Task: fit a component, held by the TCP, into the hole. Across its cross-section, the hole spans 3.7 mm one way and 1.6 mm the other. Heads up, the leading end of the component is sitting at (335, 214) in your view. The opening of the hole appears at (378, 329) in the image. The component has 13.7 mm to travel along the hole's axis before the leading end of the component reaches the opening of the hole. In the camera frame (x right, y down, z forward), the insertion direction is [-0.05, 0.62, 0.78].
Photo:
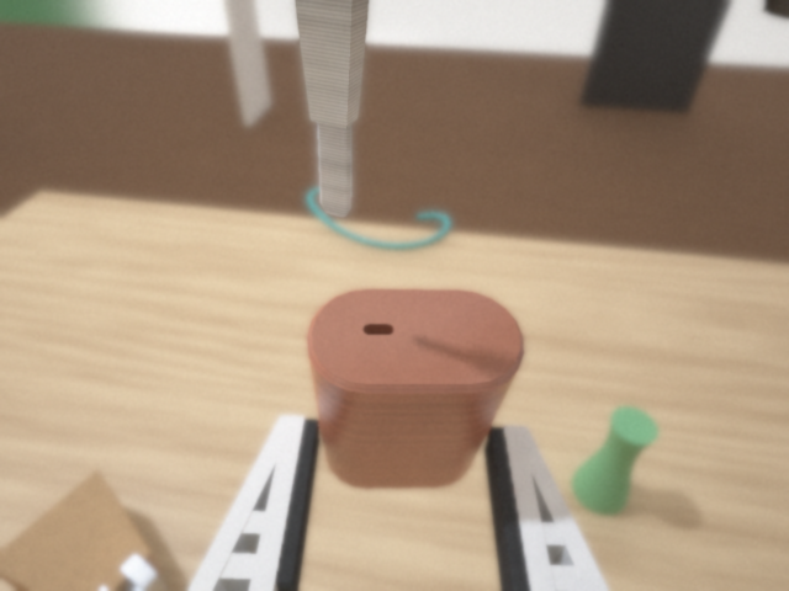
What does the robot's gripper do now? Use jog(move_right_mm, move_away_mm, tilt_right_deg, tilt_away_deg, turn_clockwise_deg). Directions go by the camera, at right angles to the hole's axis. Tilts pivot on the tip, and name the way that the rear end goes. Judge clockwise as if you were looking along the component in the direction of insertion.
jog(4.6, -5.2, -1, -13, -23)

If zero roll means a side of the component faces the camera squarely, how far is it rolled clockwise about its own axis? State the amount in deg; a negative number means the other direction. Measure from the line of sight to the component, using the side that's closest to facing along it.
26
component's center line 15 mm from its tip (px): (333, 59)
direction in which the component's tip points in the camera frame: [-0.06, 0.78, 0.63]
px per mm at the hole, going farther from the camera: 6.9
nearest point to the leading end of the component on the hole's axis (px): (382, 250)
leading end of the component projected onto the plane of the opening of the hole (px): (340, 295)
